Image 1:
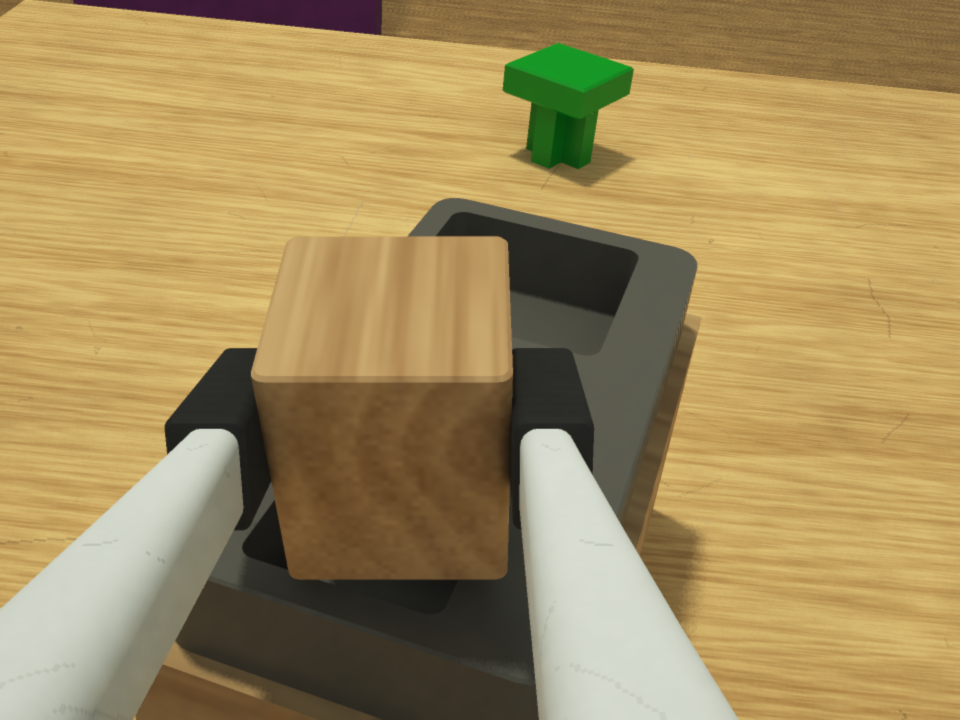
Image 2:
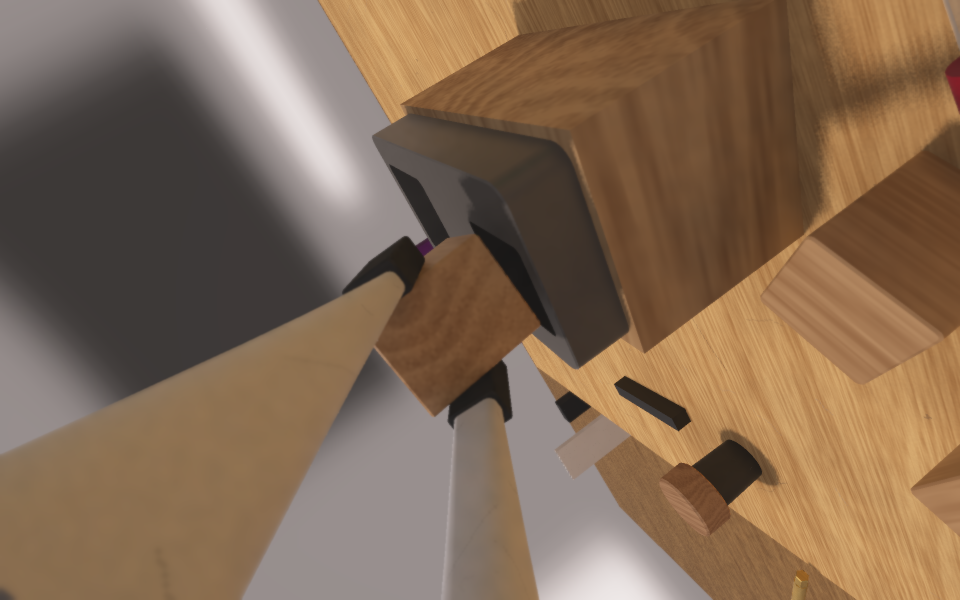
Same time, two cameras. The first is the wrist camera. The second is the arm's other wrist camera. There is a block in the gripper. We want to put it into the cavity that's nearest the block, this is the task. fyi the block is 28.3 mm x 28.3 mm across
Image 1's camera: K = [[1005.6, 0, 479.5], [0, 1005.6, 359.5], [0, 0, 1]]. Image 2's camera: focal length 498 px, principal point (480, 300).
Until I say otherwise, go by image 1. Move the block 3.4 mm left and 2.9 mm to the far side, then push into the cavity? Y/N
No. Tilt the block's back end 5 deg right and 3 deg to the far side, pivoting on its leading end. Turn it 19 deg clockwise, as seen from its back end. Then make that move, and slide it straight in.
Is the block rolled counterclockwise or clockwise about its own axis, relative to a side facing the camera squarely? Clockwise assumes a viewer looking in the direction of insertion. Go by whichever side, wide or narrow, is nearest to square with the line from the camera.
clockwise
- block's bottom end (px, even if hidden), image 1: (403, 499)
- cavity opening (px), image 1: (379, 511)
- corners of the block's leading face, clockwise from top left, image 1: (318, 431), (500, 431), (503, 578), (291, 578)
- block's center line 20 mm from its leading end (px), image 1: (396, 392)
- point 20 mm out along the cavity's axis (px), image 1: (382, 404)
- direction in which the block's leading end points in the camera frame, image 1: [0.00, 0.77, 0.64]
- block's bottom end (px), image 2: (491, 278)
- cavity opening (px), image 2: (511, 277)
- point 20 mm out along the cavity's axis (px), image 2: (451, 318)
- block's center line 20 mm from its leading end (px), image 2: (433, 326)
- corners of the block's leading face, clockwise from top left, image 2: (448, 238), (477, 233), (541, 324), (502, 312)
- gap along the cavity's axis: 5.4 mm
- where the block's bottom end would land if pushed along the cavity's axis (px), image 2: (508, 267)
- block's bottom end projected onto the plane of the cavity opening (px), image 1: (402, 526)
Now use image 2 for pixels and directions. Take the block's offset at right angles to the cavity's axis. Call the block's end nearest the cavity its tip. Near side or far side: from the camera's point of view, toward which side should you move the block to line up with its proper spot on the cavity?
Far side
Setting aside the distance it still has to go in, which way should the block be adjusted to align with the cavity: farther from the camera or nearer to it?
Farther
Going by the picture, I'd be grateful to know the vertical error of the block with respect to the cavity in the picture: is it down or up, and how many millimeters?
Up, 2.8 mm
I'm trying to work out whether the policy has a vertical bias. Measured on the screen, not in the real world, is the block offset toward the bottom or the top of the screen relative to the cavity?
Top
